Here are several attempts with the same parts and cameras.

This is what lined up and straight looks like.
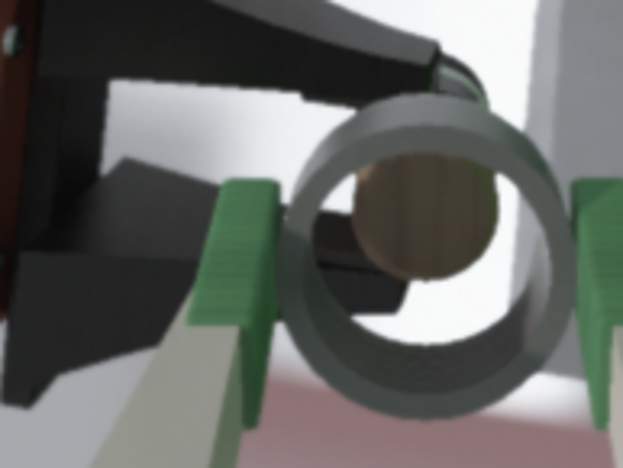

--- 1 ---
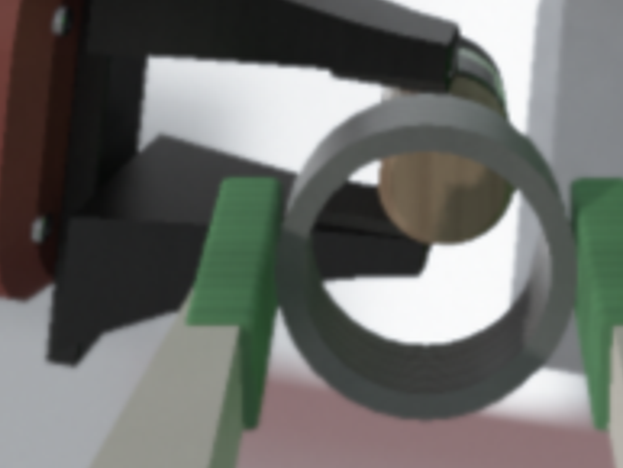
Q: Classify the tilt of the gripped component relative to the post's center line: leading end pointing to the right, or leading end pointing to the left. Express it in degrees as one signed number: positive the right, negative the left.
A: 0

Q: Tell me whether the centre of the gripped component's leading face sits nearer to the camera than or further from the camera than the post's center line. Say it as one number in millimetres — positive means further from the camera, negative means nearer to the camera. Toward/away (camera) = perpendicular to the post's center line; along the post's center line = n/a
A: -0.4
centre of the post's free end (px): [447, 182]
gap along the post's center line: 21.2 mm

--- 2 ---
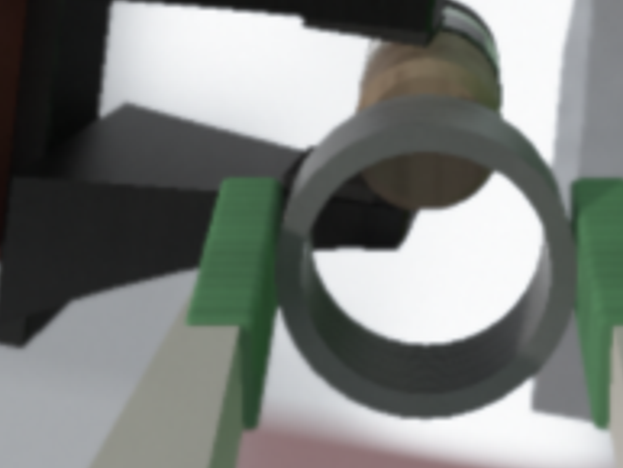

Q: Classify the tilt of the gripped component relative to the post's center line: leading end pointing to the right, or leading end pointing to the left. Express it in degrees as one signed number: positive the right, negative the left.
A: -1

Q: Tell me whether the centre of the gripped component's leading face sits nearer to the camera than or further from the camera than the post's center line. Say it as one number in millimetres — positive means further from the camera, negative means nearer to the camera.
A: 12.8
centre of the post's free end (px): [427, 139]
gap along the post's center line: 0.9 mm

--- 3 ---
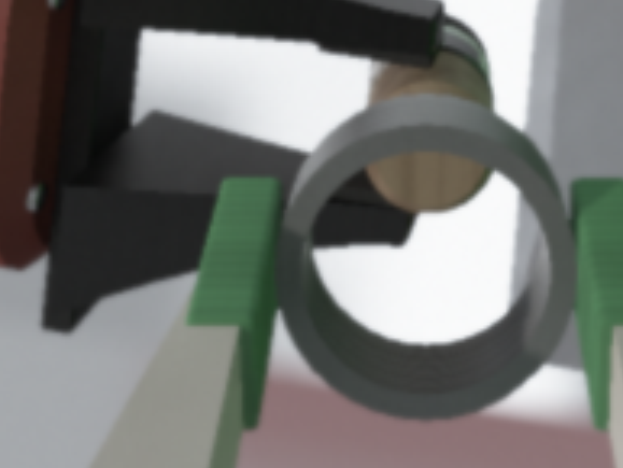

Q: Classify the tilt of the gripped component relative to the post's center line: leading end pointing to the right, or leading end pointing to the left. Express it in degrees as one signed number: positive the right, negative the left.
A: 0

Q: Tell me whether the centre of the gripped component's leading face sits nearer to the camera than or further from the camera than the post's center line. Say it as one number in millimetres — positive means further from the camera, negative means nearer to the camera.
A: 2.4
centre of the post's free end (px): [431, 152]
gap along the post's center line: 27.5 mm

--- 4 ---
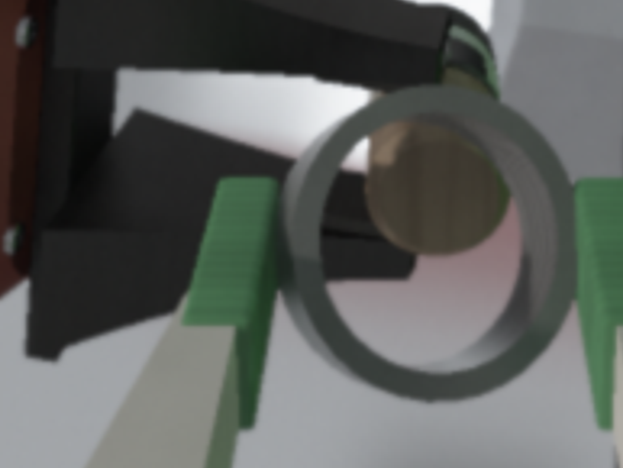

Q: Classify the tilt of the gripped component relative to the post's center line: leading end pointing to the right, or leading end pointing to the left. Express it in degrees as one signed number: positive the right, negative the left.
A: -16

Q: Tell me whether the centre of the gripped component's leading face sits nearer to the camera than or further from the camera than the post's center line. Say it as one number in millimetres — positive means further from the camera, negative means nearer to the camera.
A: -0.2
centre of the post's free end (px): [439, 196]
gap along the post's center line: 12.5 mm

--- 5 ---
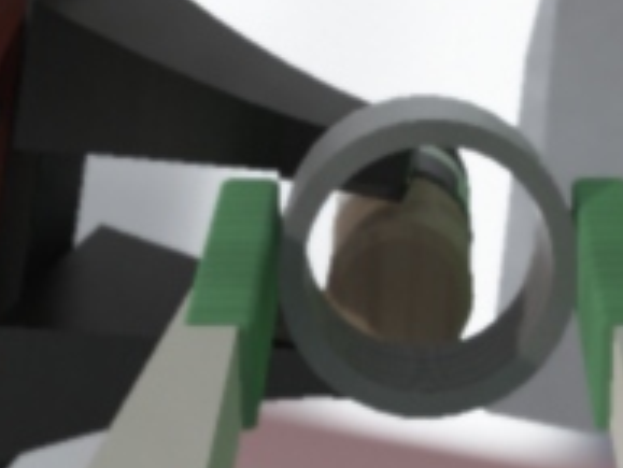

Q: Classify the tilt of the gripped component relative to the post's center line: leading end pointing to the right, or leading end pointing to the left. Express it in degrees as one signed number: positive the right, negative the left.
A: -4

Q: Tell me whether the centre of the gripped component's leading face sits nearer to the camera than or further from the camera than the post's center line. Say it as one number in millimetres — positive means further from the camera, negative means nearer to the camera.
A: -11.7
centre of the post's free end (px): [399, 300]
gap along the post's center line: 4.4 mm

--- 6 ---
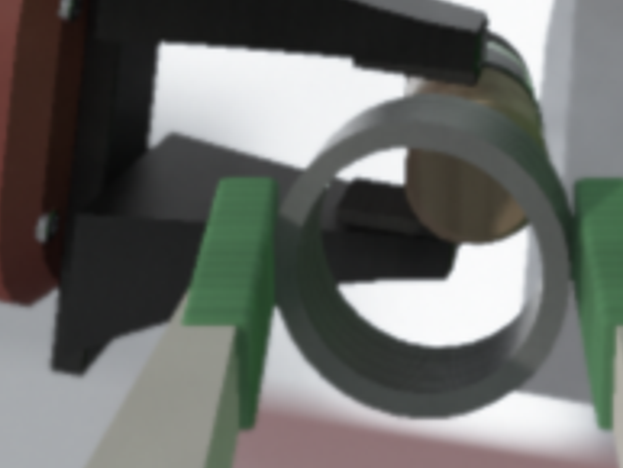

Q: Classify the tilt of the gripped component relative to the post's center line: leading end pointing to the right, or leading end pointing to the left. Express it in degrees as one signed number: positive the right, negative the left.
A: 8

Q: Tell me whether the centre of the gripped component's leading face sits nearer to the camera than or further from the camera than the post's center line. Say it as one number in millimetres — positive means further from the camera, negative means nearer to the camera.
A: 4.6
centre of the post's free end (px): [478, 177]
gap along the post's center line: 8.8 mm
